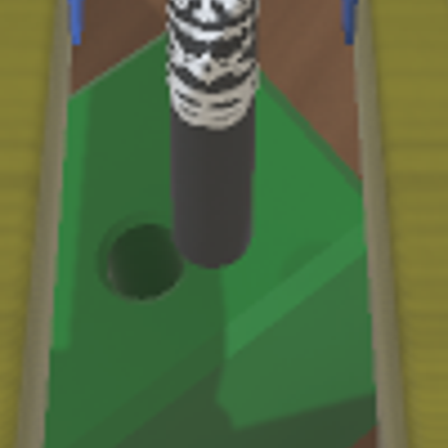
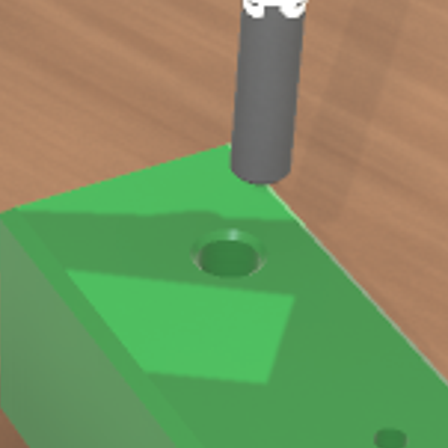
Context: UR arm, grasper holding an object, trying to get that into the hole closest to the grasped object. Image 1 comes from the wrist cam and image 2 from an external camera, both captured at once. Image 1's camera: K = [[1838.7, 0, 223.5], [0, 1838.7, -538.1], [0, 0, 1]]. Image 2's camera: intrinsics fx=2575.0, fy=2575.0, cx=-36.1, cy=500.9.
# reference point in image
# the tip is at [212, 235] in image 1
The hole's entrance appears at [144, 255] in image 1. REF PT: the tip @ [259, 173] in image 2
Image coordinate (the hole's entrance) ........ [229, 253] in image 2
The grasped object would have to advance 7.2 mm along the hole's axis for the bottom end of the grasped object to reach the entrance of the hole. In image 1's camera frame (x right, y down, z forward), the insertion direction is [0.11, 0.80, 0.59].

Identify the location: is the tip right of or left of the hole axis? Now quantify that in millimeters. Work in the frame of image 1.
right, 6.8 mm

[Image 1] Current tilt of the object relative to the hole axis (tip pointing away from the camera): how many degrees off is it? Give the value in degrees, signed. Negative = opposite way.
2

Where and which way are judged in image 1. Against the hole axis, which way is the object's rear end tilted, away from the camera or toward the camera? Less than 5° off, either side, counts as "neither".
neither

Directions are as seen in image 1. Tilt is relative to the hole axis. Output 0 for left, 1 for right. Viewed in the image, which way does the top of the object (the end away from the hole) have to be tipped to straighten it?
0

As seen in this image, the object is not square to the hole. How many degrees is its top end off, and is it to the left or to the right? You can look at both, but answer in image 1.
6 degrees, to the right

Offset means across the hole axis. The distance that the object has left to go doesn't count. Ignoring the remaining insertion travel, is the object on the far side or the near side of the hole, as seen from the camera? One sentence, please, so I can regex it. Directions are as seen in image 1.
It is on the near side.

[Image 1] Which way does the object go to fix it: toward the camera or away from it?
Away from the camera, 4.2 mm.
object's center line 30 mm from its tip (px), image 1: [212, 39]
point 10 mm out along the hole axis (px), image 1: [130, 198]
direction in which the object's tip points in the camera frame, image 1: [-0.01, 0.80, 0.59]
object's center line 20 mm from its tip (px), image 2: [271, 26]
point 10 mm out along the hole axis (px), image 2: [233, 188]
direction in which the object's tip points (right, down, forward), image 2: [0.00, 0.80, 0.60]
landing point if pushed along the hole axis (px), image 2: [256, 219]
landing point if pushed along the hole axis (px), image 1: [220, 276]

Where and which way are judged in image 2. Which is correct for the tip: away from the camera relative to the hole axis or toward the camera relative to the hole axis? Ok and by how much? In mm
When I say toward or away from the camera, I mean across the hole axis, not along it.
away, 7.3 mm
